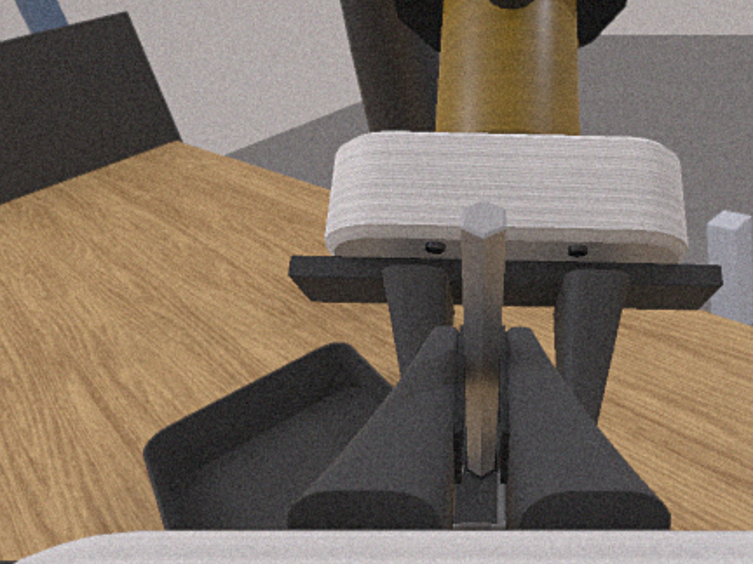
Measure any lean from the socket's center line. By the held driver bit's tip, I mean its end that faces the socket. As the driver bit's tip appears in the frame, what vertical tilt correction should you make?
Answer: Tip tilted up

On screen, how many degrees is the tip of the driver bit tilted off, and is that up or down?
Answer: 12°, down
